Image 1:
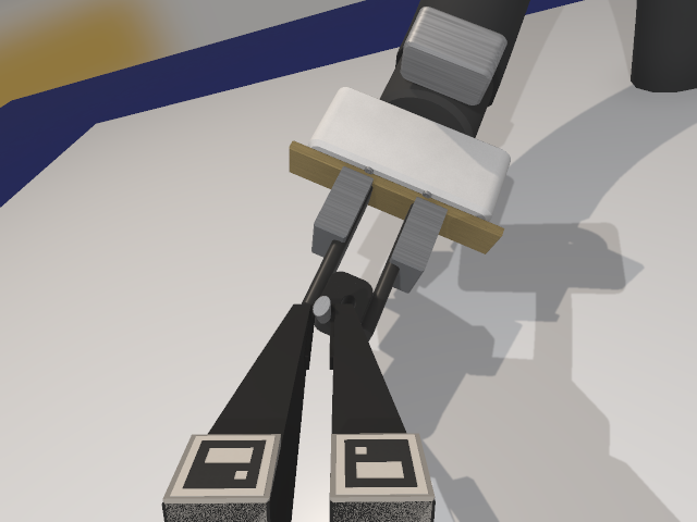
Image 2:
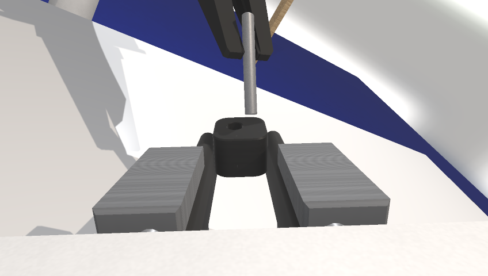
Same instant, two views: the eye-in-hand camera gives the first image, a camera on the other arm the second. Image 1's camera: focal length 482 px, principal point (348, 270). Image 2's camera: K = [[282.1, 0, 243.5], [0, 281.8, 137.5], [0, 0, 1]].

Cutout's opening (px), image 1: (348, 303)
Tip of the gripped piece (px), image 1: (325, 315)
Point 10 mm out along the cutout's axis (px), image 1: (351, 294)
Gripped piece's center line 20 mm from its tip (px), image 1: (323, 311)
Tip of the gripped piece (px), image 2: (251, 114)
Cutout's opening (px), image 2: (234, 125)
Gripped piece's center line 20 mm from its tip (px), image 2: (249, 71)
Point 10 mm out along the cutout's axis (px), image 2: (234, 103)
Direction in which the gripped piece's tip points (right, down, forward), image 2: [0.03, 1.00, 0.05]
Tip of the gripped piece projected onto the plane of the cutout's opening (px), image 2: (251, 117)
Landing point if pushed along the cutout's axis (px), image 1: (324, 316)
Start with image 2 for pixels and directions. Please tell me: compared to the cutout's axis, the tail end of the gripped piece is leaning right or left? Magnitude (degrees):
1° left
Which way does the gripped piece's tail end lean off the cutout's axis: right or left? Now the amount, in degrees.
1° left
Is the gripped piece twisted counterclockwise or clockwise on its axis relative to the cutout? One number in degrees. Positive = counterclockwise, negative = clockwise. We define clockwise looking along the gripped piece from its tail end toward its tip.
-8
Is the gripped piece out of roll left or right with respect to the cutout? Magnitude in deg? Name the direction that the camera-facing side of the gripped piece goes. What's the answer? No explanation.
8° left
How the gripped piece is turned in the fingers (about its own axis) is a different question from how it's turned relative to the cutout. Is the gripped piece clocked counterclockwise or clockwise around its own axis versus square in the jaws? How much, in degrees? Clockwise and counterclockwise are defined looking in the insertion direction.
31° clockwise
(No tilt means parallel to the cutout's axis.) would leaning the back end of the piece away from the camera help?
no
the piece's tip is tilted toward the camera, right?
yes
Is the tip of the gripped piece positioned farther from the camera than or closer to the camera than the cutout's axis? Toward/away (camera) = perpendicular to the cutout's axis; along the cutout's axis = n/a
Farther
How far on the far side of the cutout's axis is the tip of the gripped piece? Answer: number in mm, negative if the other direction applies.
+10.9
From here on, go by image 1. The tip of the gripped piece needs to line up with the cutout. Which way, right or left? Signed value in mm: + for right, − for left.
+8.7
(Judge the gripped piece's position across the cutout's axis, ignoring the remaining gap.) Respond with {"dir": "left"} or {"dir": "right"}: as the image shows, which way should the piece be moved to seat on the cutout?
{"dir": "right"}
